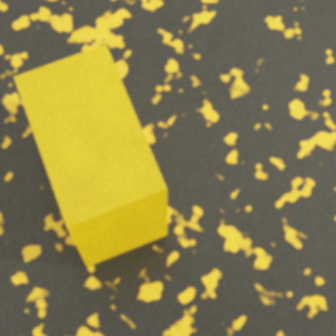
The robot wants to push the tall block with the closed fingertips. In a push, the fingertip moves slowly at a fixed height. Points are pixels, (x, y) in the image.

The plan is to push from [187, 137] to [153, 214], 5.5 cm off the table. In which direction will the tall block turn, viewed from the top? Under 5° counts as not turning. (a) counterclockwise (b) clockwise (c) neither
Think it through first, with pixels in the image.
In the image, it goes mostly down.
The center of mass is at [96, 161]. Projected to the push's height, it's at [89, 138].
The push's line passes right of the center of mass.
Pushing down, right of the center of mass, turns it clockwise.
Answer: b
